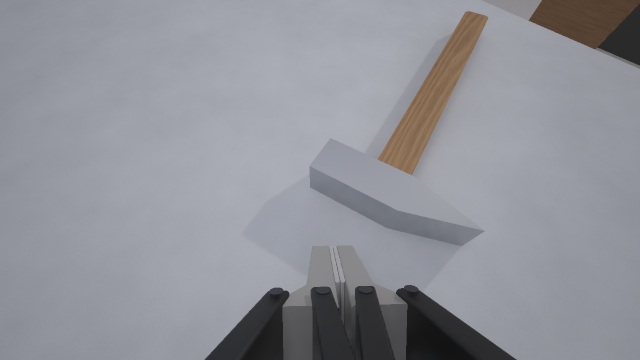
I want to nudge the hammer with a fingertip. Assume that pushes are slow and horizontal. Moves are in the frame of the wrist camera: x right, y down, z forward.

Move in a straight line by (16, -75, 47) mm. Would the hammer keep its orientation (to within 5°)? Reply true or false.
false
